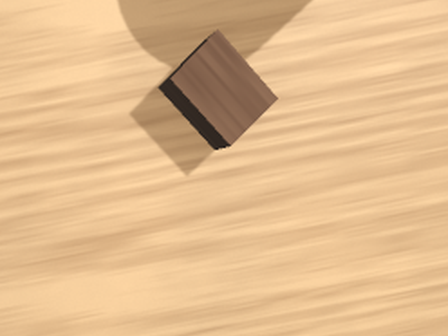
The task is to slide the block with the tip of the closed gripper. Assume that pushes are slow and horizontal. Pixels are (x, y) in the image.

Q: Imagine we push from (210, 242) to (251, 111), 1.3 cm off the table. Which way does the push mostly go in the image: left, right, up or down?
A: up

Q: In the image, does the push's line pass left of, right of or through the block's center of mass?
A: Right of it

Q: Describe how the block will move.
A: It slides, and turns counterclockwise by about 20° (seen from above).
